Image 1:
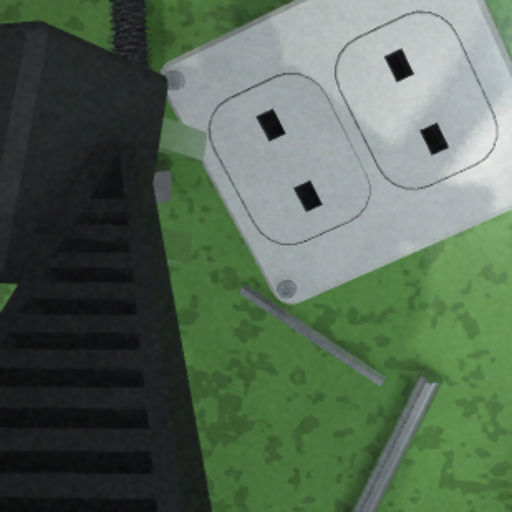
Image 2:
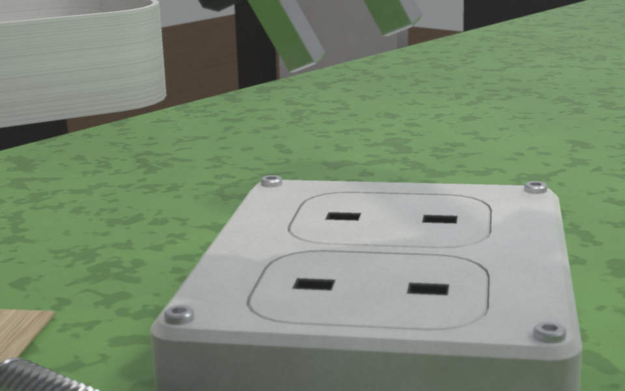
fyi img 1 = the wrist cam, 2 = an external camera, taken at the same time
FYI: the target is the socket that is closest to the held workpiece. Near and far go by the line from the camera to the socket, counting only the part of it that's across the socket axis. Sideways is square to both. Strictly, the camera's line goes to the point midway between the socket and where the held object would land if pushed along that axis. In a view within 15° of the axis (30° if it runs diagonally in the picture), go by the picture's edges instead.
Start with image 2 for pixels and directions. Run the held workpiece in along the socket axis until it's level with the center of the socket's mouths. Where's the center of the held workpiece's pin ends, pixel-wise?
(358, 296)
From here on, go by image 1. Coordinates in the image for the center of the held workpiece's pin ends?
(192, 197)
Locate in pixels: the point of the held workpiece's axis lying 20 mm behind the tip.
(115, 177)
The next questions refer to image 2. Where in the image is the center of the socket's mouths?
(370, 286)
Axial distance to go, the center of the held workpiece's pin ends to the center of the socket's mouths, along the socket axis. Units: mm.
47.1 mm
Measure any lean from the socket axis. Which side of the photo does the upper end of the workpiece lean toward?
The left.
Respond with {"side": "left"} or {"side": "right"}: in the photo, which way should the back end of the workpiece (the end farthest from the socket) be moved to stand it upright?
{"side": "right"}
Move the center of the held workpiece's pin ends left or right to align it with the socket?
right
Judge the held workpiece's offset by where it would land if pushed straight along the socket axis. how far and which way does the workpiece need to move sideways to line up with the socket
2.3 mm right
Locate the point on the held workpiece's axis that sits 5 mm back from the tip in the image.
(340, 21)
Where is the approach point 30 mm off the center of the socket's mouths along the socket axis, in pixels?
(368, 135)
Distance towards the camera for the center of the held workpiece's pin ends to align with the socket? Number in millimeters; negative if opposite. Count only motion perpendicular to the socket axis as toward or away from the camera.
-4.5
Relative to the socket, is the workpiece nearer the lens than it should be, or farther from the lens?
Nearer
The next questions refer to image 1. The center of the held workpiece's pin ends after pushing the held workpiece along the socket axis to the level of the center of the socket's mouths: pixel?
(271, 162)
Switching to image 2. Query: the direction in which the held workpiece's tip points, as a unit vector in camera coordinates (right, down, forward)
[0.49, 0.82, 0.29]
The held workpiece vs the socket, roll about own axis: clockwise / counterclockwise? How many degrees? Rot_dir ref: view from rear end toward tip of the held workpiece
24° clockwise
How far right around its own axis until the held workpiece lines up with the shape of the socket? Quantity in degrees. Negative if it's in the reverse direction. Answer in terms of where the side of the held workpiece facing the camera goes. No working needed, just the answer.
+24
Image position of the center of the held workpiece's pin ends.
(354, 46)
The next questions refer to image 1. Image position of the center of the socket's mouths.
(289, 161)
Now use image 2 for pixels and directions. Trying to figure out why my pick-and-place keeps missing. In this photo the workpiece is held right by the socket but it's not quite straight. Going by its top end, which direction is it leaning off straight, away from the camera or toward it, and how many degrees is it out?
Toward the camera, 3°
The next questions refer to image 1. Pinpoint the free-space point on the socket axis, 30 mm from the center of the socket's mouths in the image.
(247, 180)
